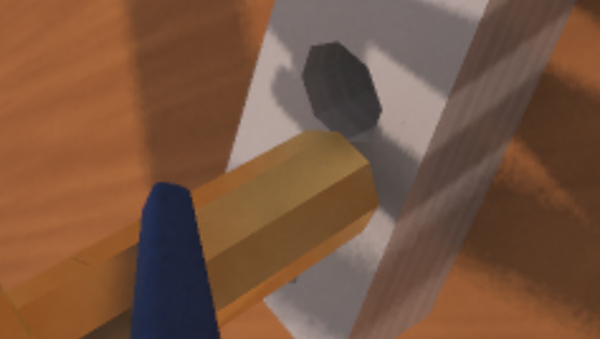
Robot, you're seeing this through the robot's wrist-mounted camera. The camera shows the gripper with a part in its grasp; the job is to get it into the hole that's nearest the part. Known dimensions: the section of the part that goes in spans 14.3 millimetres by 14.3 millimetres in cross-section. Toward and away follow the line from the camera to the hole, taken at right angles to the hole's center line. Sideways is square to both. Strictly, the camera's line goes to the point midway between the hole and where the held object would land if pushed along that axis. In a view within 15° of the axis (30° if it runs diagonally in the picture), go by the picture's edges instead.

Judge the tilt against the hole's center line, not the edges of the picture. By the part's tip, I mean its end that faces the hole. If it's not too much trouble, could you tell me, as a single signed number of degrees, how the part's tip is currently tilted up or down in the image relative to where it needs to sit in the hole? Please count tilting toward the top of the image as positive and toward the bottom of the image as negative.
+3°
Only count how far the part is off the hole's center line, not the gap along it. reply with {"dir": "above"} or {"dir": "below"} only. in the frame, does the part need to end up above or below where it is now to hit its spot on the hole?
{"dir": "above"}
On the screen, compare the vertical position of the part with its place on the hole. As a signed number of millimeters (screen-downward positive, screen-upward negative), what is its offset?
+10.4 mm
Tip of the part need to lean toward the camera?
Yes
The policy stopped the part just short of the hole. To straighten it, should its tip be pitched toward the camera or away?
Its tip should be pitched toward the camera.
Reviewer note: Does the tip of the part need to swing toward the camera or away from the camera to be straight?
The tip needs to swing 6° toward the camera.
